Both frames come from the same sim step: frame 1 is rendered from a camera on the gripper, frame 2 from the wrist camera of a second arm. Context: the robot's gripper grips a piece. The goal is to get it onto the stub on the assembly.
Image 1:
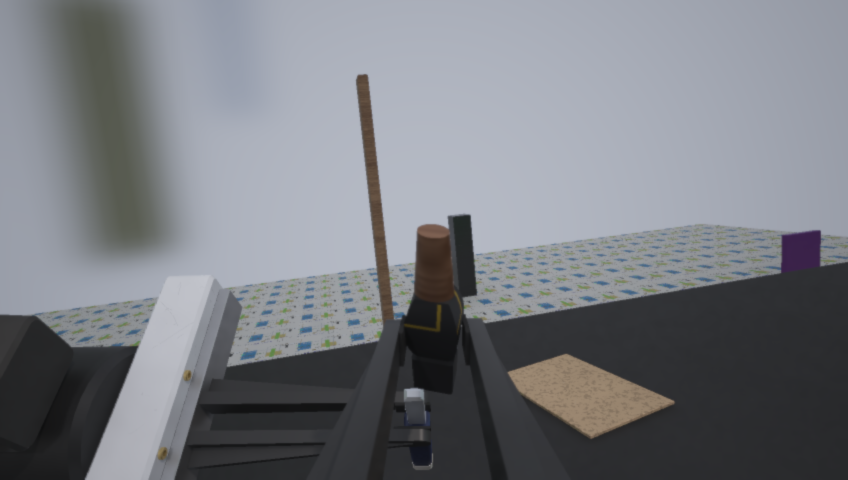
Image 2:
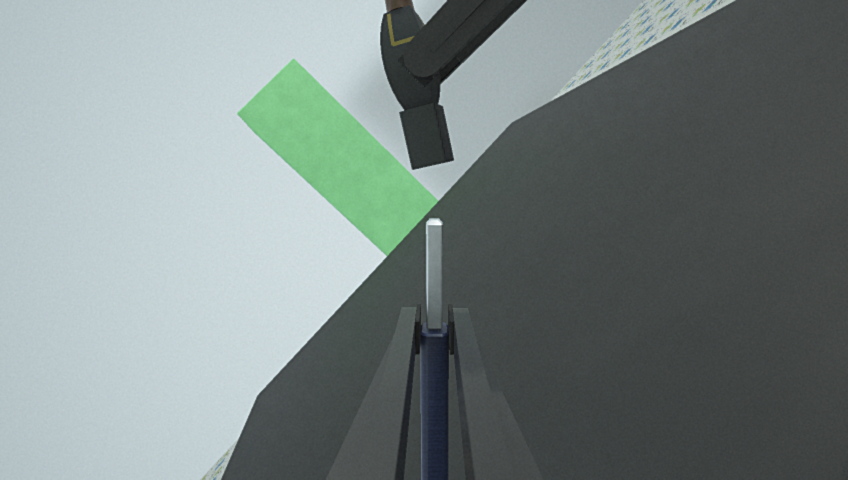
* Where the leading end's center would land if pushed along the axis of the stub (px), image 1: [435, 393]
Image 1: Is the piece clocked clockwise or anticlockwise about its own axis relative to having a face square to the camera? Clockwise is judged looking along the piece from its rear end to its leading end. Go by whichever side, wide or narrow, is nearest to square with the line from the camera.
Clockwise
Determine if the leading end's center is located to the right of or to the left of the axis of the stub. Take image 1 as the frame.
Right
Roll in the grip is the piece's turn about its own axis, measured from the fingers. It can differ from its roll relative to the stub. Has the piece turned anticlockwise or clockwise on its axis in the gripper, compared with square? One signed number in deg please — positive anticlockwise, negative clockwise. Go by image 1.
-13
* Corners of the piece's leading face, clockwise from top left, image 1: [420, 361], [457, 368], [452, 395], [413, 388]
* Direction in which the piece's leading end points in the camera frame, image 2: [0.22, 0.96, 0.16]
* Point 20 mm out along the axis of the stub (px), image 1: [411, 375]
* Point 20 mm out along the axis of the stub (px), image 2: [434, 154]
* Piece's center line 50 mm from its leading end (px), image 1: [434, 286]
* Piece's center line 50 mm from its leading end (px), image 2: [399, 6]
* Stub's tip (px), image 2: [434, 219]
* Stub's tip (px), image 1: [413, 393]
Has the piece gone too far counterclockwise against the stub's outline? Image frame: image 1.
No
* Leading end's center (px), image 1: [435, 378]
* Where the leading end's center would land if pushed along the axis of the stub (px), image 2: [433, 216]
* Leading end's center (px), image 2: [433, 165]
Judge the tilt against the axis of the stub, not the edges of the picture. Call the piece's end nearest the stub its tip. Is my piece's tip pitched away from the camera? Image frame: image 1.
No.
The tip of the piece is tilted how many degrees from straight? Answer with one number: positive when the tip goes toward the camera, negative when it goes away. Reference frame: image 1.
+12°
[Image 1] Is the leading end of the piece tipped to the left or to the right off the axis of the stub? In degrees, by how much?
Left, 1 degree
